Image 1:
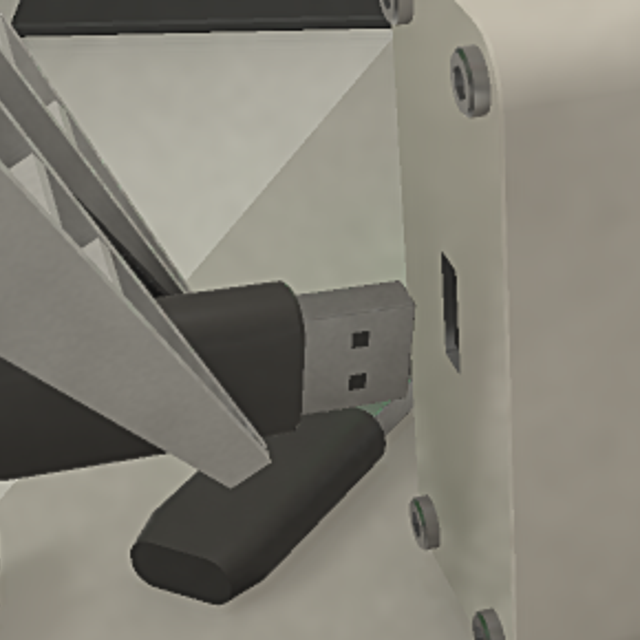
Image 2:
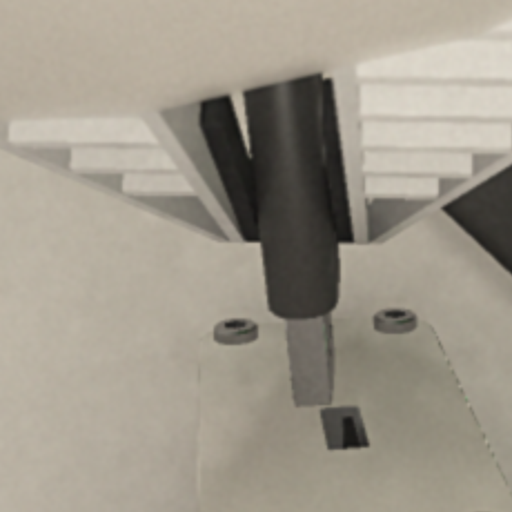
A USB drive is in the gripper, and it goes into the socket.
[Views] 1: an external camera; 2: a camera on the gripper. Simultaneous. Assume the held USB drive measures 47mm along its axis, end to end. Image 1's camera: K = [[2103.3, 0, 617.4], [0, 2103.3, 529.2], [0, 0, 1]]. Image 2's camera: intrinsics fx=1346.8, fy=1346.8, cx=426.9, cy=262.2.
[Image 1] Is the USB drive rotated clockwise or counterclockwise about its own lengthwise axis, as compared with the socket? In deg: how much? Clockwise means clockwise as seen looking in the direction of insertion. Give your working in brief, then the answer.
Across its leading end, its midline runs from (400, 386) to (408, 291)
Matched to the socket, that would run from (403, 390) to (406, 287)
So it's rolled about 8° clockwise
Answer: clockwise, 8 deg
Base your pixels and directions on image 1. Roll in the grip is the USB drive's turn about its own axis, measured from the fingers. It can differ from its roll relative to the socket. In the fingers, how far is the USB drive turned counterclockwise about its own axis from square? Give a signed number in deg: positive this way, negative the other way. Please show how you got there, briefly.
Across its leading end, its midline runs from (400, 386) to (408, 291)
Square in the fingers, that would run from (400, 386) to (408, 291)
So it's rolled about 0°
Answer: 0
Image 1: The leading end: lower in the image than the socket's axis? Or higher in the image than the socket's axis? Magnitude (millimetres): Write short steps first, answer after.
Leading end at (404, 339), socket at (450, 313)
Gap along the axis ≈ 6.0 mm
Pushed straight in, it lands at (460, 328)
Its miss has a component of 17.2 px toward the bottom of the picture
Scale that way ≈ 9.73 px/mm
Offset = 17.2 / 9.73 = 1.8 mm
Answer: lower, 1.8 mm
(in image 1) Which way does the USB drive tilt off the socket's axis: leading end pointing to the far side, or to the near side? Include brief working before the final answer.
Leading end at (404, 339)
30 mm back along its center line: (111, 384)
If it were straight, that would be at (109, 396)
The difference has a component of 2.9 px to the near side
At about 1.01 px/mm, that's 2.9 / 1.01 = 2.9 mm
Its tail end leans asin(2.9 / 30) = 6° that way, so its leading end points to the far side
Answer: far side
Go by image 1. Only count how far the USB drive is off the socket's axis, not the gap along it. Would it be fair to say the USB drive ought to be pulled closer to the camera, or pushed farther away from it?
pushed
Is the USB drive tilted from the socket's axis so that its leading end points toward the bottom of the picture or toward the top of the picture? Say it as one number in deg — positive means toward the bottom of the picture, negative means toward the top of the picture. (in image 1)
2
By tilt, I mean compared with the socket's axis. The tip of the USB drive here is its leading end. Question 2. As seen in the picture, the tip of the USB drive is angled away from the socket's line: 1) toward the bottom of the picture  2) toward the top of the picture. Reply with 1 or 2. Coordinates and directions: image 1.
1
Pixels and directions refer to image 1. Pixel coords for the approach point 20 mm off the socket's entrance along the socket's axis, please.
(262, 349)
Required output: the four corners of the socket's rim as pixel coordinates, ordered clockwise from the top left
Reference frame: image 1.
(440, 249), (456, 271), (460, 376), (445, 353)
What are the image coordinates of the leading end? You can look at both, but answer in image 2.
(315, 382)
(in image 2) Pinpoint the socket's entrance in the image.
(343, 427)
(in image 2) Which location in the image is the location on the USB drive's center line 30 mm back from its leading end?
(290, 144)
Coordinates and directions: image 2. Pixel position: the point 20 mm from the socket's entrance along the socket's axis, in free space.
(338, 270)
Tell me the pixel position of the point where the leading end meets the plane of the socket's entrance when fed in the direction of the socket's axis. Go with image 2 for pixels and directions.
(317, 428)
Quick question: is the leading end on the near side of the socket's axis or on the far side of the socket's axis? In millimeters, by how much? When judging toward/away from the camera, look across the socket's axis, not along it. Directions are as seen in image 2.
near side, 0.1 mm
